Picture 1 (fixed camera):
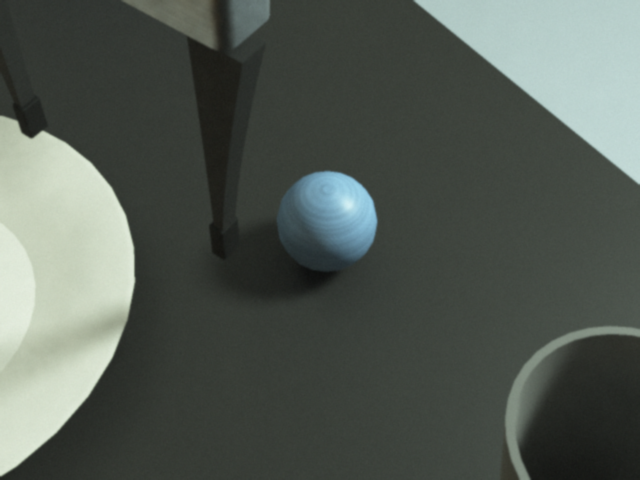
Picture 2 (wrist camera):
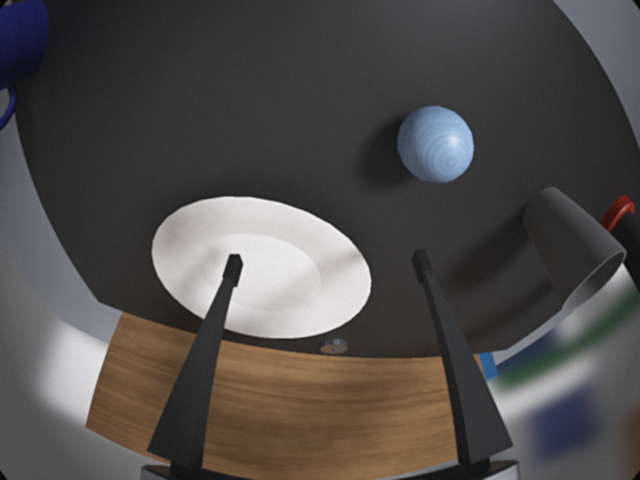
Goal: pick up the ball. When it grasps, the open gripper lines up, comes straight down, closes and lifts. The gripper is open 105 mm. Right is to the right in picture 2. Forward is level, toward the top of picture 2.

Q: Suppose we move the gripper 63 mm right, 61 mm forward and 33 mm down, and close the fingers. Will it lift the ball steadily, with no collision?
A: Yes.

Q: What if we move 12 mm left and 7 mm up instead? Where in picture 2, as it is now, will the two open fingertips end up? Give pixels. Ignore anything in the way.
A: (220, 267) and (396, 264)

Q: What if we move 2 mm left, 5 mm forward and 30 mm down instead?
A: (247, 221) and (400, 217)

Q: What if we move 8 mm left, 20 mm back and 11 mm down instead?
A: (240, 265) and (390, 263)
